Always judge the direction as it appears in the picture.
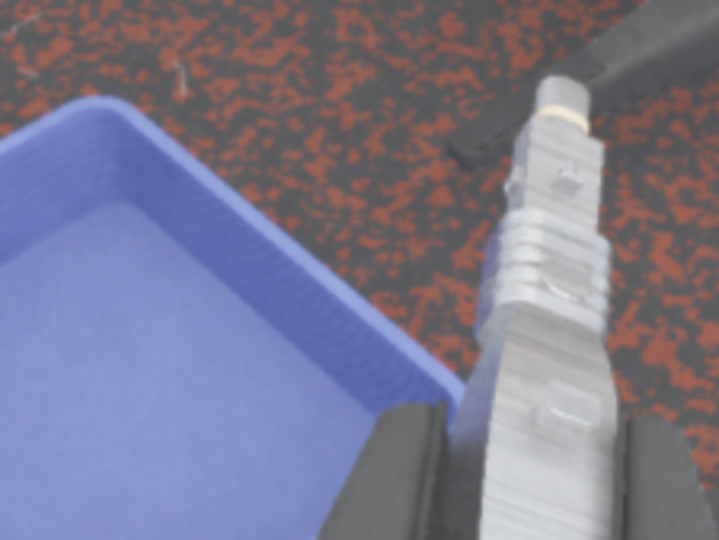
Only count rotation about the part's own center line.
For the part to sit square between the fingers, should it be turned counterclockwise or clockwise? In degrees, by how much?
26° counterclockwise
